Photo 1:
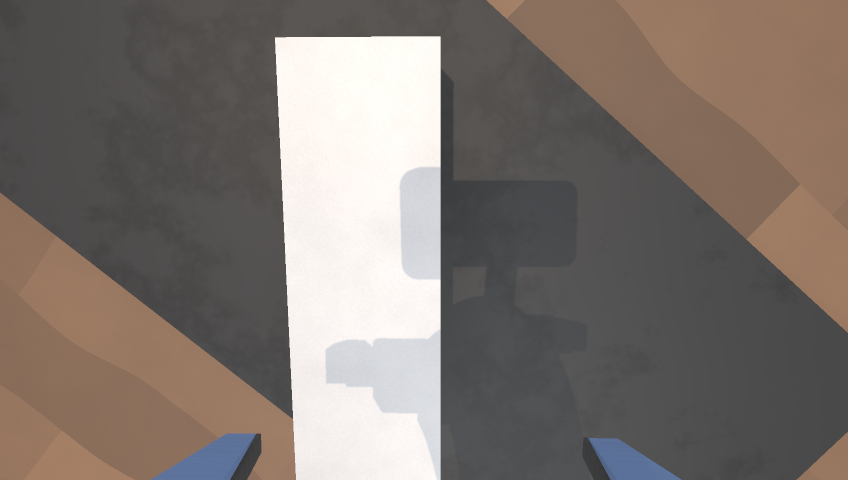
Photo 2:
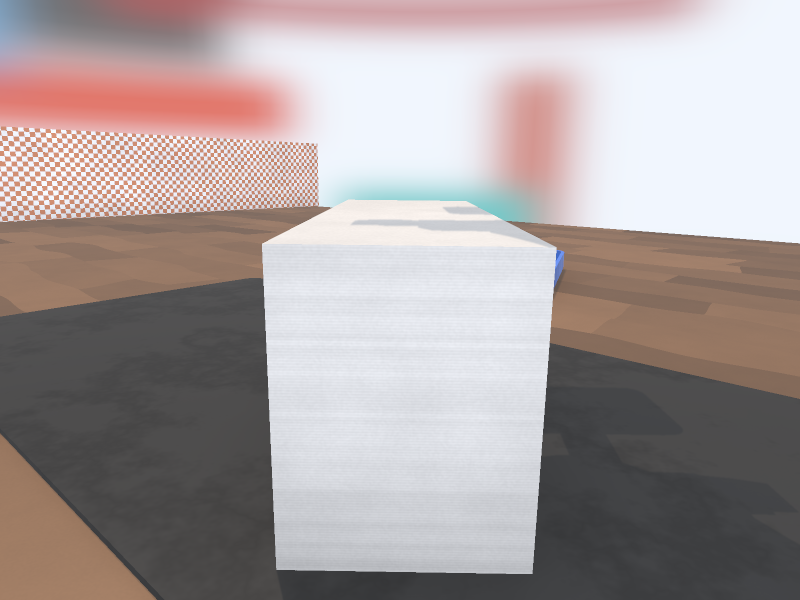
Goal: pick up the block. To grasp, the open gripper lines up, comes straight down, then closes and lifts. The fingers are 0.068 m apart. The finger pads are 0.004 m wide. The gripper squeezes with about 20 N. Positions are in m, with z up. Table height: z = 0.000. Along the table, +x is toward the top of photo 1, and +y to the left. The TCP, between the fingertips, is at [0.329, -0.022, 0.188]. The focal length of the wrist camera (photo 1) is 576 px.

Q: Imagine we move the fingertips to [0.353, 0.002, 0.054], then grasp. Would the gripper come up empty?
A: No

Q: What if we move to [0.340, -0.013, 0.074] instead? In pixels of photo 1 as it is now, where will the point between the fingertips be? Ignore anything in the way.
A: [400, 270]
